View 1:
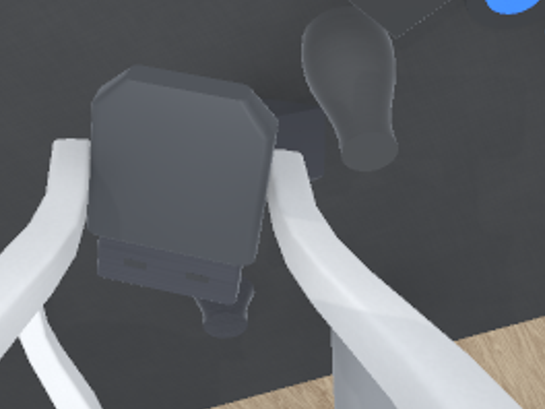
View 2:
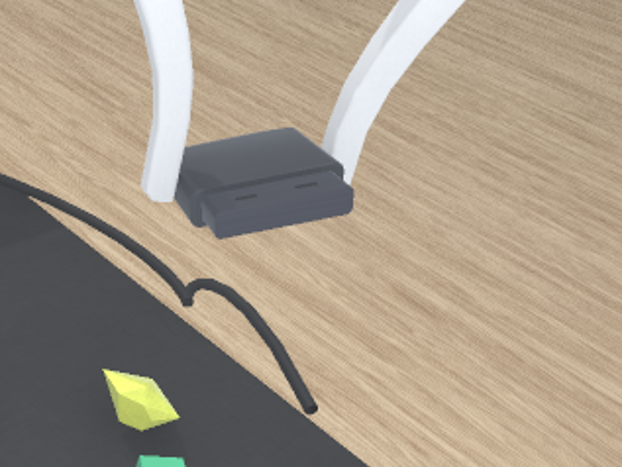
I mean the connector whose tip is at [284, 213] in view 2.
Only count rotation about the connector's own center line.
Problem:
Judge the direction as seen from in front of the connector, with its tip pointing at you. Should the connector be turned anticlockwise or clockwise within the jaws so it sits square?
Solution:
clockwise
